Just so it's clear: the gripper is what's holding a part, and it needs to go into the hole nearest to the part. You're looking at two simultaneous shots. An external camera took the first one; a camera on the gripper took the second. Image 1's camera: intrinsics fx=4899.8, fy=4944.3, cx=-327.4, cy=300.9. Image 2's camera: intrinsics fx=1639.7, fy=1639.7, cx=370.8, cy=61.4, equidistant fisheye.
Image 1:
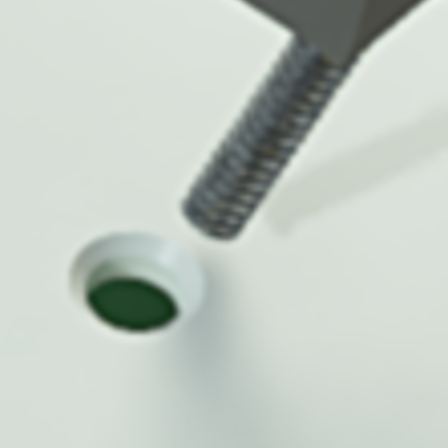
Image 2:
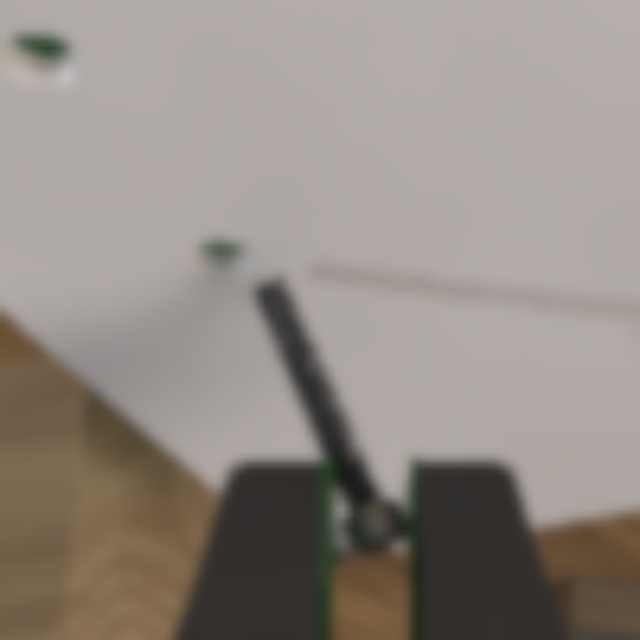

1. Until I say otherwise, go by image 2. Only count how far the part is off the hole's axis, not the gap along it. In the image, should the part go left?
Yes
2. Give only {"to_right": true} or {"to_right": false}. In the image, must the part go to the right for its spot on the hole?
{"to_right": false}
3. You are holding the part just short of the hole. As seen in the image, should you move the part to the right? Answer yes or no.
No
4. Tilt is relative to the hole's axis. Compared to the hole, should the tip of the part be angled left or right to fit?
Right.
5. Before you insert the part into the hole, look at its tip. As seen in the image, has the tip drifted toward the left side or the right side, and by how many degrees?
The left side, 24.2 degrees
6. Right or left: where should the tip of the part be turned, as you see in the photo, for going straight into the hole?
right
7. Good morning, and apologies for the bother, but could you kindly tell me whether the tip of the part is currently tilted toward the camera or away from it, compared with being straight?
Toward
